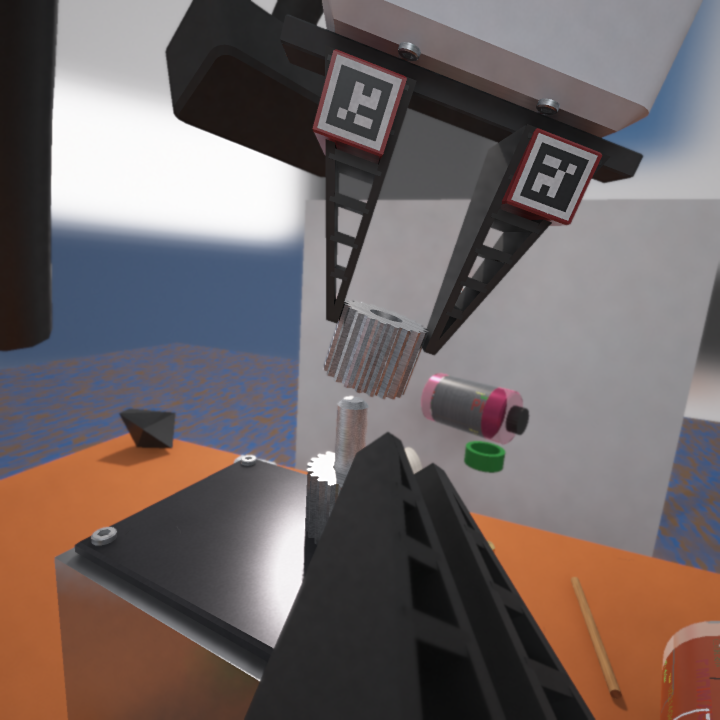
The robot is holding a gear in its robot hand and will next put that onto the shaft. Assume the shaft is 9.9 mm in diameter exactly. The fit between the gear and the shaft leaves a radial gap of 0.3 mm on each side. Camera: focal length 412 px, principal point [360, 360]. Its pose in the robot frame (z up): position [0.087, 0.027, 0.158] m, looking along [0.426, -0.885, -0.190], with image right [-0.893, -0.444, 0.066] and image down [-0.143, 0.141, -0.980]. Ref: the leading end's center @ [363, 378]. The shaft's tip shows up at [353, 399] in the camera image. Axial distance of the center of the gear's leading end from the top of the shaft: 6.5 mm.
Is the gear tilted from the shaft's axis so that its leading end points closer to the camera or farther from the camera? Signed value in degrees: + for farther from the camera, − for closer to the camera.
6
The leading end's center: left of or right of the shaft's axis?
right
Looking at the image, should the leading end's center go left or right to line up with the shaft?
left
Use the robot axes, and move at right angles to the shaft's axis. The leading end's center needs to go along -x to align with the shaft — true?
no
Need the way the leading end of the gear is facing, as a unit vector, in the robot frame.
[0.27, 0.02, -0.96]
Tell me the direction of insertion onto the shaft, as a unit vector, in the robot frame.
[0.00, 0.00, -1.00]
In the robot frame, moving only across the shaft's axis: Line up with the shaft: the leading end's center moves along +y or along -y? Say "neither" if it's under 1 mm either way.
+y
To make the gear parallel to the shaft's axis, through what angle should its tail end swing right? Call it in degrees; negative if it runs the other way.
-15
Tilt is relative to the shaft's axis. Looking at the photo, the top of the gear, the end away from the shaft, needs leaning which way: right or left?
left
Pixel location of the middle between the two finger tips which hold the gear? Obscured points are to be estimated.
[380, 335]
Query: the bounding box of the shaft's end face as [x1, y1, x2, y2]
[343, 396, 363, 402]
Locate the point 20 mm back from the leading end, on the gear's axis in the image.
[384, 320]
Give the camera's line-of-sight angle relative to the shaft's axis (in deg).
74°
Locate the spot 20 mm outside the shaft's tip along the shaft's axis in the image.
[357, 336]
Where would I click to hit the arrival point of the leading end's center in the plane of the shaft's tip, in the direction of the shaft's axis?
[362, 398]
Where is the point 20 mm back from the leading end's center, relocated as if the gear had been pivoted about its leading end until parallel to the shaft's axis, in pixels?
[368, 315]
